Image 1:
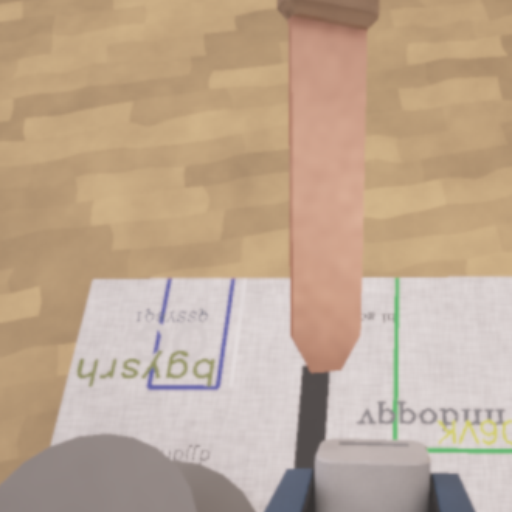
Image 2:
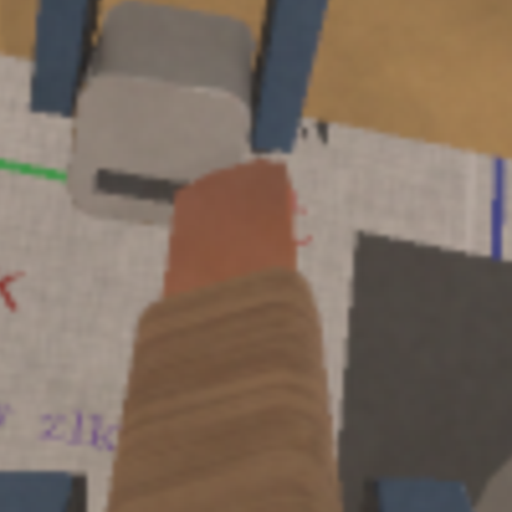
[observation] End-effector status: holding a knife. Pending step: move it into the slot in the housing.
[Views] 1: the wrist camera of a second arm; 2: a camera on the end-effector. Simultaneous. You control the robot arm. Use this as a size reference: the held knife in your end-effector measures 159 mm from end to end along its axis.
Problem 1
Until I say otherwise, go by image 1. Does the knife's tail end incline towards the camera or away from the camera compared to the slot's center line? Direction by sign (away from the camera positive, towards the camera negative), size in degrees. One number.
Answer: -6
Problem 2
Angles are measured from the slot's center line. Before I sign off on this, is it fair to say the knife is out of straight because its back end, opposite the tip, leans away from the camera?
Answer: No
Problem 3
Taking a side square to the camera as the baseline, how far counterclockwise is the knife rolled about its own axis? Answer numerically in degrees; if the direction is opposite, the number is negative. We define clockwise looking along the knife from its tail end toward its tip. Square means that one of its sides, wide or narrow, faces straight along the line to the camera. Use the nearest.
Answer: 21
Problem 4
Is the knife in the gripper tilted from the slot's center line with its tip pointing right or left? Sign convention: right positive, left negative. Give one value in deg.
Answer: 0
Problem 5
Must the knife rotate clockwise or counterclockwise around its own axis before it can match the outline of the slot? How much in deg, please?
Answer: Clockwise, 26 degrees
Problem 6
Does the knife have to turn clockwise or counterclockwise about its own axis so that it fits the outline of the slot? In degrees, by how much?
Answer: Clockwise, 26 degrees
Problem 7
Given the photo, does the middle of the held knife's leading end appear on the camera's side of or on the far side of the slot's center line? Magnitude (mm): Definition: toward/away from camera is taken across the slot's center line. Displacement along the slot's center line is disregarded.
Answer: Camera's side, 11.3 mm
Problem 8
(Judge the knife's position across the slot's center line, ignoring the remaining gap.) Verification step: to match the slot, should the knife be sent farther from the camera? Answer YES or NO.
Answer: YES
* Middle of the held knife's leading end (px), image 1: (325, 371)
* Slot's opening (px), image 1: (373, 444)
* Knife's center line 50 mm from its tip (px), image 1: (327, 129)
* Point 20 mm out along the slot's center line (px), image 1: (376, 362)
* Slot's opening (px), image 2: (151, 188)
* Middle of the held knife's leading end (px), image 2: (233, 169)
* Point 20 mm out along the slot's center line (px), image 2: (142, 236)
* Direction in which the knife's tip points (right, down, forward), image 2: [-0.03, -0.26, 0.97]
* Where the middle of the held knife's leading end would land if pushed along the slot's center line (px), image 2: (236, 127)
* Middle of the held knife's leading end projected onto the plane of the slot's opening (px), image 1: (324, 454)
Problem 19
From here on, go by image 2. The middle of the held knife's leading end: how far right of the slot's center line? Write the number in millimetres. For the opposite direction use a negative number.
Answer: 11.4
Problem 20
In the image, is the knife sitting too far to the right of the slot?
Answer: Yes
